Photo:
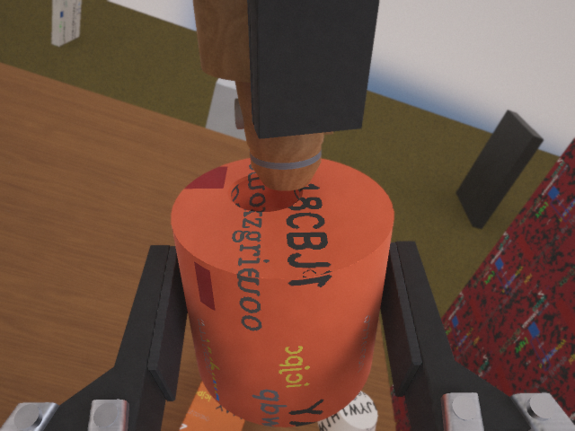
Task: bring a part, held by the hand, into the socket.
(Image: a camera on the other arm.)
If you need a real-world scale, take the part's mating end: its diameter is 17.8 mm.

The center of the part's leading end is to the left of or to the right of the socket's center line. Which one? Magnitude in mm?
Right, 5.5 mm
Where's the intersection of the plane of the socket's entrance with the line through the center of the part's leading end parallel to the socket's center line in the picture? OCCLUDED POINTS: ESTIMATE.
[286, 188]
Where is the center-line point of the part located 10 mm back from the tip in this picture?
[285, 143]
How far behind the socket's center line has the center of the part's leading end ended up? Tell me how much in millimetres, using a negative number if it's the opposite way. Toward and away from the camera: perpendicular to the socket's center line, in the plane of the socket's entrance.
1.0
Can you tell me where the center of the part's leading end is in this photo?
[286, 179]
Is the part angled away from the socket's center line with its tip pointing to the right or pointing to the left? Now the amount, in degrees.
Right, 1°
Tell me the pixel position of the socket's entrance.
[265, 191]
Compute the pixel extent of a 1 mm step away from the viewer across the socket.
2.0
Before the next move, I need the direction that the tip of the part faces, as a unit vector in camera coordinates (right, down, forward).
[0.03, 0.86, 0.52]
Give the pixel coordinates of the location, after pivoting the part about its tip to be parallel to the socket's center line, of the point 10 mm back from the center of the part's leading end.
[286, 144]
